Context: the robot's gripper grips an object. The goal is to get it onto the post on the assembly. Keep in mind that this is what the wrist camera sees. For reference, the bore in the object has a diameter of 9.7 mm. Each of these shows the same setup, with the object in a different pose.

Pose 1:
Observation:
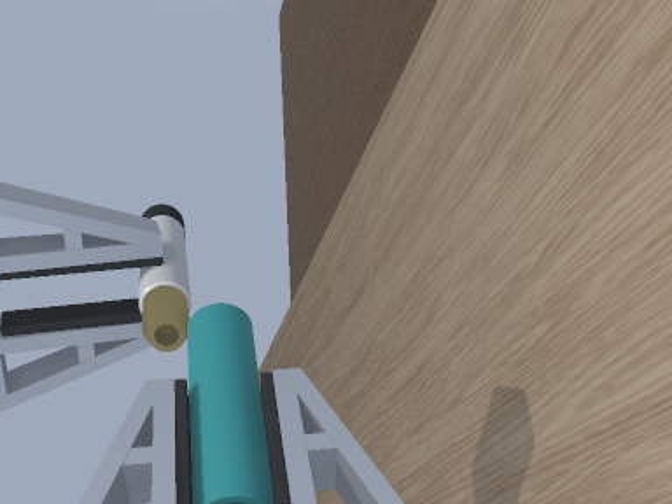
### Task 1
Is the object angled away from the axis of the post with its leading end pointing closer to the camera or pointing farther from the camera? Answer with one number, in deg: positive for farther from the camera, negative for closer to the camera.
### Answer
-10
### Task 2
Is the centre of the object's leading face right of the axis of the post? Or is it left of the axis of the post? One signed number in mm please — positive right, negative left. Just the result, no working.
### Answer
10
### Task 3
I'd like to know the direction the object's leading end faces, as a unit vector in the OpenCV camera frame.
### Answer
[-0.06, -0.67, 0.74]
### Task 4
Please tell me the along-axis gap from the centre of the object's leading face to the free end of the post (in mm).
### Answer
2 mm

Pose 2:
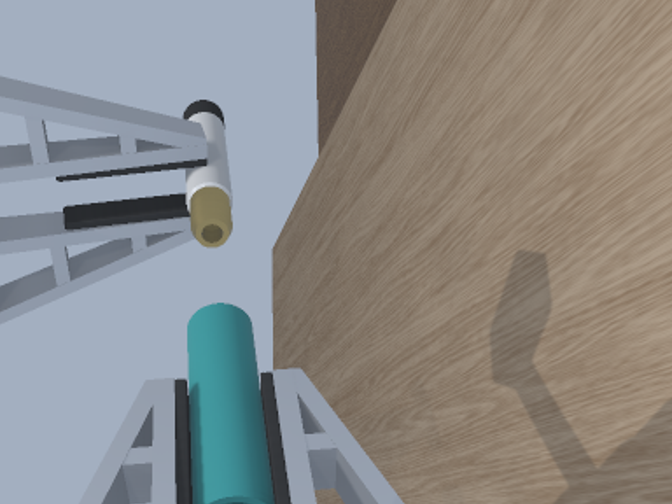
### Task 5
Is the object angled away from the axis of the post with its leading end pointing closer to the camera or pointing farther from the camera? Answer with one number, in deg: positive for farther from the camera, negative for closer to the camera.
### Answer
0
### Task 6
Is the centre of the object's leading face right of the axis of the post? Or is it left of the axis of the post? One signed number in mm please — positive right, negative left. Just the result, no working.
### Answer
0
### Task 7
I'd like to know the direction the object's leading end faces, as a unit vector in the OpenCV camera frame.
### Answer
[-0.06, -0.67, 0.74]
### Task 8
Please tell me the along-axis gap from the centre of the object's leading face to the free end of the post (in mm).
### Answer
33 mm

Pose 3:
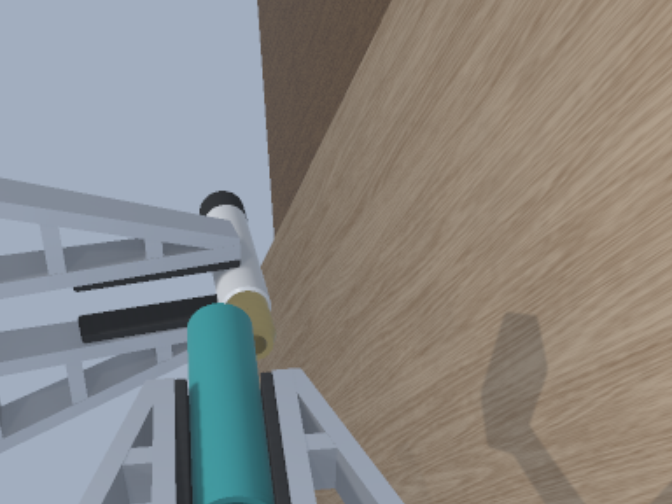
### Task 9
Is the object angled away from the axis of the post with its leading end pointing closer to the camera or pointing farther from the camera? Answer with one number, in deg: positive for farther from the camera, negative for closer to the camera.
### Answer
-3
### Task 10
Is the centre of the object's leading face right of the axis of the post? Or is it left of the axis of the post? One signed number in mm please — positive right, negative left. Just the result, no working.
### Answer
-6
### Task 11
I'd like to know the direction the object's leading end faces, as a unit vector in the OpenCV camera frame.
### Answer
[-0.06, -0.67, 0.74]
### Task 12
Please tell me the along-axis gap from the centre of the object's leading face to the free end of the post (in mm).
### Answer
1 mm

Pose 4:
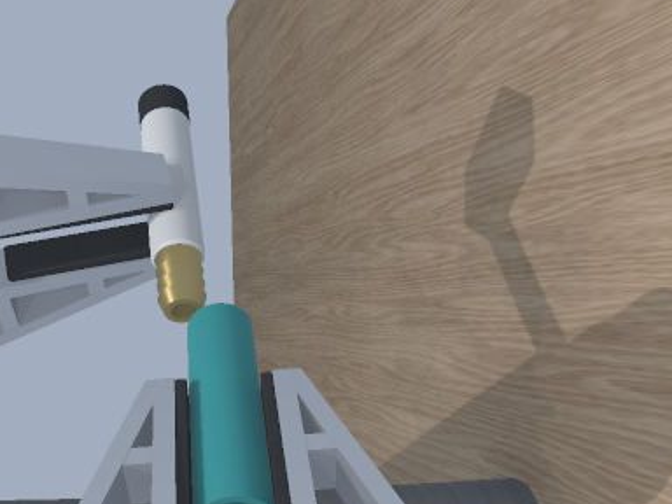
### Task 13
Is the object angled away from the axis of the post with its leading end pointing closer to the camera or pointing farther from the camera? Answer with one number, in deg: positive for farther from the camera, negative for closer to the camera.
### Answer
17
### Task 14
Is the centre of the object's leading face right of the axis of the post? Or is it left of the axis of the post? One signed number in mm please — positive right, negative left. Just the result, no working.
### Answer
6
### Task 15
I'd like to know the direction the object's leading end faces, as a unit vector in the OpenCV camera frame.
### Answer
[-0.06, -0.67, 0.74]
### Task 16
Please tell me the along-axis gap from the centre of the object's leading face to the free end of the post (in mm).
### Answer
3 mm

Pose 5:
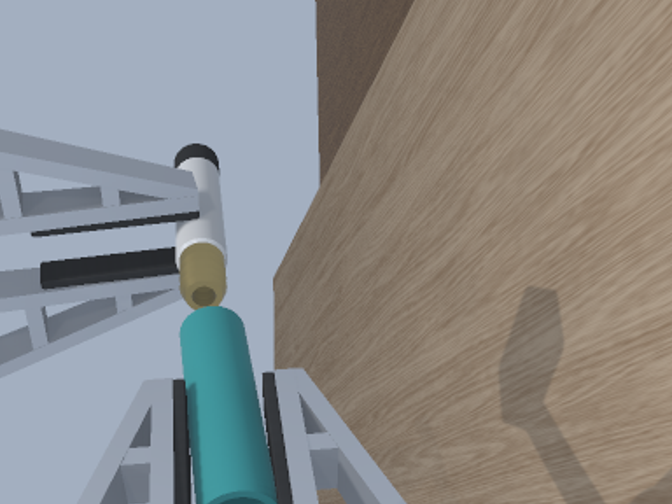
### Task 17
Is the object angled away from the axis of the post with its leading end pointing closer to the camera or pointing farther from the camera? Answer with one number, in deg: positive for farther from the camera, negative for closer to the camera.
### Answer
0
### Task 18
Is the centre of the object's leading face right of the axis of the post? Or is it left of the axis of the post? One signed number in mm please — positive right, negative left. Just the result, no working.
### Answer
1
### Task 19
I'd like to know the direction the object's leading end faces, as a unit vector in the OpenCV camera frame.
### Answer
[-0.11, -0.64, 0.76]
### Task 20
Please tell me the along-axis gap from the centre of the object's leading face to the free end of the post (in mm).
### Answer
8 mm
